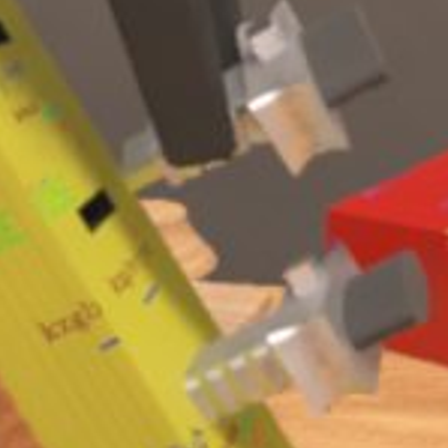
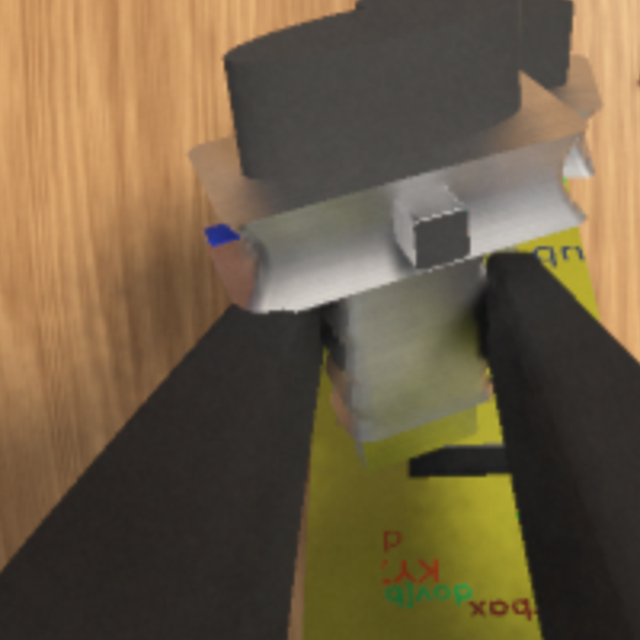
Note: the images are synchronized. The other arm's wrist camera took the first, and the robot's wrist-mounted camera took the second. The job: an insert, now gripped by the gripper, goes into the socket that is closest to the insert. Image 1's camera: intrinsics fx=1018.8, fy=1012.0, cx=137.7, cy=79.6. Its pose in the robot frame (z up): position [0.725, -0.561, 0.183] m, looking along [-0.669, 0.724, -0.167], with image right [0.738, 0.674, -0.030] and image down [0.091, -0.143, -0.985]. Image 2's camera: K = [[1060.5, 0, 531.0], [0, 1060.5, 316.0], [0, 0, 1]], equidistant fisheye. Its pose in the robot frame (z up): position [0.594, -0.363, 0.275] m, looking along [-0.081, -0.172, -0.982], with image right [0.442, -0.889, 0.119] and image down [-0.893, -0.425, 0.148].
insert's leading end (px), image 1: [126, 166]
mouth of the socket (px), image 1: [97, 209]
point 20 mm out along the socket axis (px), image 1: [164, 171]
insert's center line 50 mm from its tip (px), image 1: [306, 73]
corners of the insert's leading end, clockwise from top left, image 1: [123, 143], [132, 154], [130, 191], [121, 179]
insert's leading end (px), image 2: [418, 445]
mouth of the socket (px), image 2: [473, 460]
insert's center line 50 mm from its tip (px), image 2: [387, 152]
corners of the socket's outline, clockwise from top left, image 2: [408, 447], [534, 443], [538, 472], [409, 476]
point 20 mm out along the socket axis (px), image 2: [476, 369]
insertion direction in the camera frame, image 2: [-0.06, 0.77, 0.64]
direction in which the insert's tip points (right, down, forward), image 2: [0.01, 0.80, 0.61]
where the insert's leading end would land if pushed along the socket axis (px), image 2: [418, 484]
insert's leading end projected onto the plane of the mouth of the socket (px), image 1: [98, 183]
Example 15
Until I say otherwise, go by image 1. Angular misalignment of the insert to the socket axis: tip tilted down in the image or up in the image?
up
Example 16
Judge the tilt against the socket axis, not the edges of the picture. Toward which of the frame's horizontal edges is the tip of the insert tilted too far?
Toward the top edge
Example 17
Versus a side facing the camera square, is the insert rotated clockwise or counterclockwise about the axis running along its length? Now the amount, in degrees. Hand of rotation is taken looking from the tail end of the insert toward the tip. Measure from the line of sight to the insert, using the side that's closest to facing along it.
counterclockwise, 27°
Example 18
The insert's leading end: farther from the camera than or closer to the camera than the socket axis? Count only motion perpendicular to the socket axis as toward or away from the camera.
farther
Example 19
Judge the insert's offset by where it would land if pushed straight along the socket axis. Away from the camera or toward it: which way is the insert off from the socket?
away
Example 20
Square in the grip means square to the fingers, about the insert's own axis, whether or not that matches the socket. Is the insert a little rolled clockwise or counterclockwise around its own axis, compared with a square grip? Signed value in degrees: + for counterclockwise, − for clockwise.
22
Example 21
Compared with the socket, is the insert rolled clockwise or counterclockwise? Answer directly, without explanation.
counterclockwise
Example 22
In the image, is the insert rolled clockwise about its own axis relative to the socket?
no
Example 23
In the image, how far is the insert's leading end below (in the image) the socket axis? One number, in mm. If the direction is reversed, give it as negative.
-6
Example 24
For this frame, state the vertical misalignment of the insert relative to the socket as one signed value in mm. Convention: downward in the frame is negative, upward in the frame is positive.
+6 mm
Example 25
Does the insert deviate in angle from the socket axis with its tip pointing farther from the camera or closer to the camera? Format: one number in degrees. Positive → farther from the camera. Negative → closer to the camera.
-4
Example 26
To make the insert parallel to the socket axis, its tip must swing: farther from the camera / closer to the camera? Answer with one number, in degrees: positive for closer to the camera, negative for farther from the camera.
-4
